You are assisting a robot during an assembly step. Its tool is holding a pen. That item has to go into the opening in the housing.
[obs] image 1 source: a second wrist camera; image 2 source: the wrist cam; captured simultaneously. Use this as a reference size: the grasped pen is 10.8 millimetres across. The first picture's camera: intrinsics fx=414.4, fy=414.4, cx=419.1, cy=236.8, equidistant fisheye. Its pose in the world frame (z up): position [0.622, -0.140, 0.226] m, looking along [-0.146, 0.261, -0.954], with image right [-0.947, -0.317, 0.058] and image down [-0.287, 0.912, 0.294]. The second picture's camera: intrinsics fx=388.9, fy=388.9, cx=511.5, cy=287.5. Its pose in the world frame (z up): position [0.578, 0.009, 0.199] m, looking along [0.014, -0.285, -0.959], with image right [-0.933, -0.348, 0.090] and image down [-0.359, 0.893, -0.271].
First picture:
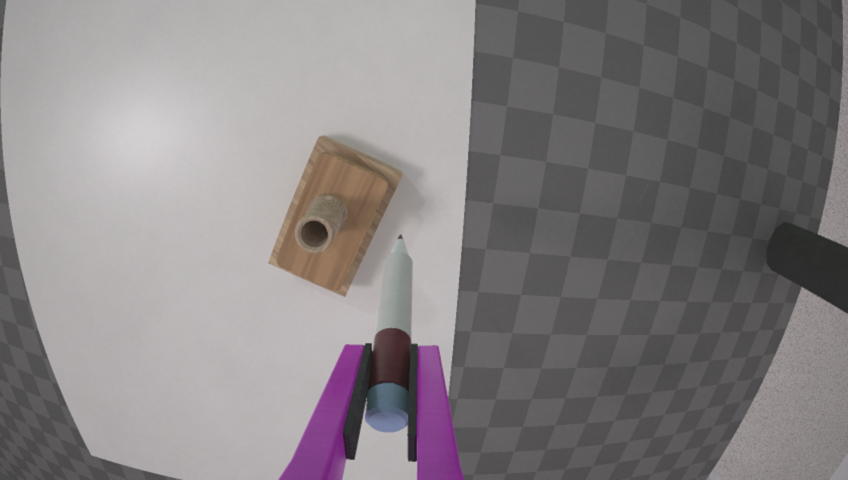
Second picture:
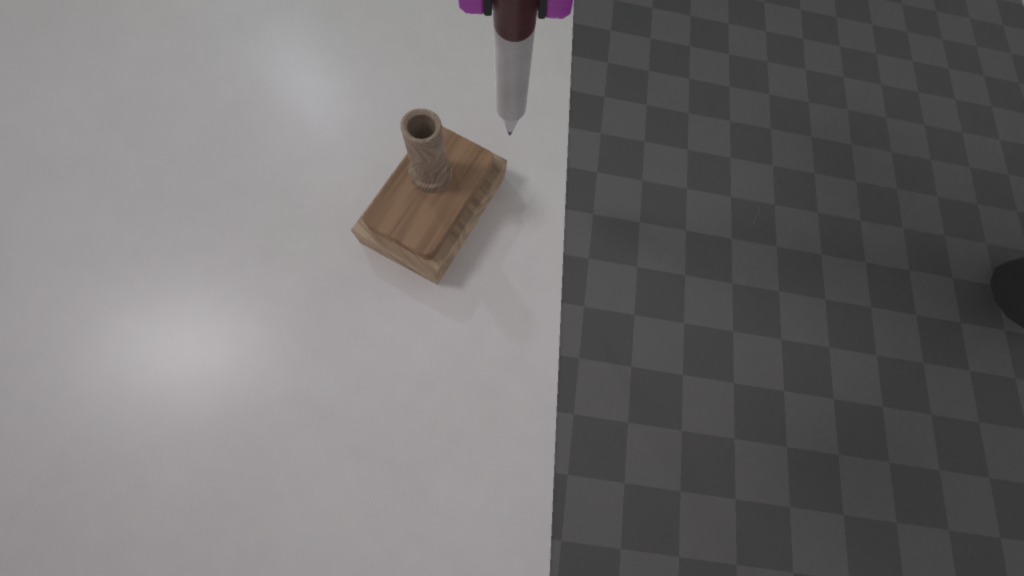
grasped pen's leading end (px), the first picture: (400, 235)
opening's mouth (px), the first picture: (313, 234)
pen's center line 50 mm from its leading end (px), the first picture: (394, 313)
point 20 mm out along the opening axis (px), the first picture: (304, 250)
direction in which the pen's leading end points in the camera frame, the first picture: [0.00, -0.49, 0.87]
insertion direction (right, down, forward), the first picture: [-0.06, -0.29, 0.95]
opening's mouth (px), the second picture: (421, 124)
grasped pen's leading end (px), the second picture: (509, 134)
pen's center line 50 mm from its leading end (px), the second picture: (513, 54)
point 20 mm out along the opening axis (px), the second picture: (413, 87)
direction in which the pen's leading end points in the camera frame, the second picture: [-0.02, 0.06, 1.00]
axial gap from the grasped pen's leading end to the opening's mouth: 0.3 mm
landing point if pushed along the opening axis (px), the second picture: (509, 134)
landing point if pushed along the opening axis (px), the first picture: (400, 235)

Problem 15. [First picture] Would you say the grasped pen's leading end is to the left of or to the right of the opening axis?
right

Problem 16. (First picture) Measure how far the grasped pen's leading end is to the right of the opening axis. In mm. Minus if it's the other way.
34.8

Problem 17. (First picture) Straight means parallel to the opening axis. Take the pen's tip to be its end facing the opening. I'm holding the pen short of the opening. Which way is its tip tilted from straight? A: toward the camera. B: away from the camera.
A
